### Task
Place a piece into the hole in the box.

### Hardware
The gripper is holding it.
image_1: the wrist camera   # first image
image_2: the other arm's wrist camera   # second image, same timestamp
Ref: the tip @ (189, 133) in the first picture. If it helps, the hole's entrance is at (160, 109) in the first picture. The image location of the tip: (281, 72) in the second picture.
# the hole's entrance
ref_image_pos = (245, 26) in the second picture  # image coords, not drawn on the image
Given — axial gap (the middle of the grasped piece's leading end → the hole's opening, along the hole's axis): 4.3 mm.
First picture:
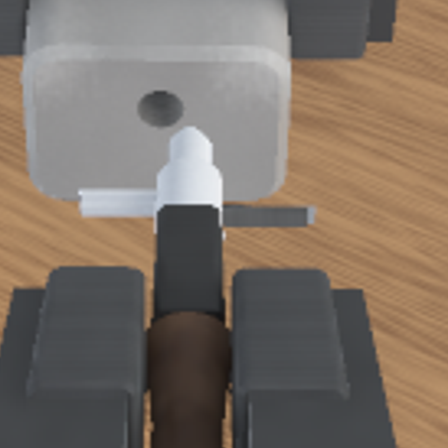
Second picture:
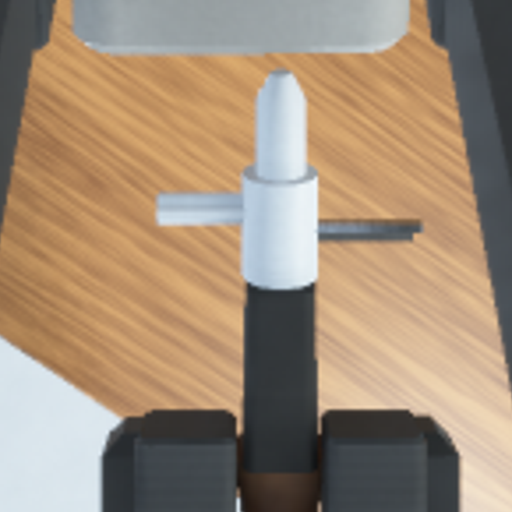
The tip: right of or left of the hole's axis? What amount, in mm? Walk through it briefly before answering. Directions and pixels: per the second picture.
Tip at (281, 72), hole at (245, 26)
Gap along the axis ≈ 4.3 mm
Pushed straight in, it lands at (281, 26)
Its miss has a component of 35.7 px right
Scale that way ≈ 11.4 px/mm
Offset = 35.7 / 11.4 = 3.1 mm
Answer: 3.1 mm right

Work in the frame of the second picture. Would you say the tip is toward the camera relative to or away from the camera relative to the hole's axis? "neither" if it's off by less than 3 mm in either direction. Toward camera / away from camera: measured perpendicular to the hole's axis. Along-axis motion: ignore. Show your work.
The second picture: tip at (281, 72), hole at (245, 26)
The first picture: tip at (189, 133), hole at (160, 109)
Let g be the gap along the axis, d the offset away from the second picture's camera, and s the offset to the right in the second picture
s ≈ 3.1 mm
In the second picture it looks 4.0 mm out along the axis: 0.94 g - 0.35 d = 4.0
In the first picture it looks 2.5 mm out along the axis: 0.62 g + 0.79 d - 0.03 s = 2.5
Solving: g = 4.2 mm, d = 0.0 mm
Answer: neither

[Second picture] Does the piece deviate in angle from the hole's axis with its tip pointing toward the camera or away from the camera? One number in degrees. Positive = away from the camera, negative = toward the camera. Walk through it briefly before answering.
Tip at (281, 72)
30 mm back along its center line: (279, 392)
If it were straight, that would be at (280, 378)
The difference has a component of 14.5 px toward the camera
At about 5.81 px/mm, that's 14.5 / 5.81 = 2.5 mm
Its back end leans asin(2.5 / 30) = 5° that way, so its tip points away from the camera
Answer: 5

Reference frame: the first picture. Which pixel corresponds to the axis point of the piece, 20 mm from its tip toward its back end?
(188, 247)

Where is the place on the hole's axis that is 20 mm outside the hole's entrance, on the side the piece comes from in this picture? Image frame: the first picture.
(158, 232)

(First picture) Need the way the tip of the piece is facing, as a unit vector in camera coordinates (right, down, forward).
[-0.02, -0.63, 0.77]

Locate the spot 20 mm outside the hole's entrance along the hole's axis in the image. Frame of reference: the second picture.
(245, 235)

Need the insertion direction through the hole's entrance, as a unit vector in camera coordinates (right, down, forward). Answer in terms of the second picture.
[0.00, -0.97, -0.24]

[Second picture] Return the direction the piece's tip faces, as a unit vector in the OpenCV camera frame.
[0.00, -0.99, -0.16]

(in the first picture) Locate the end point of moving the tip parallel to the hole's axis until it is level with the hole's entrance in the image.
(189, 108)

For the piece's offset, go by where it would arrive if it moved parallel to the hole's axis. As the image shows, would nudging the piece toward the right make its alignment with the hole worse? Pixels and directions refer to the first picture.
Yes

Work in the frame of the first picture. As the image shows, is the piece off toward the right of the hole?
Yes

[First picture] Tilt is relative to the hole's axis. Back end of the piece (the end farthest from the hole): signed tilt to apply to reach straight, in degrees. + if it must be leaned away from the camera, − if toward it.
5°
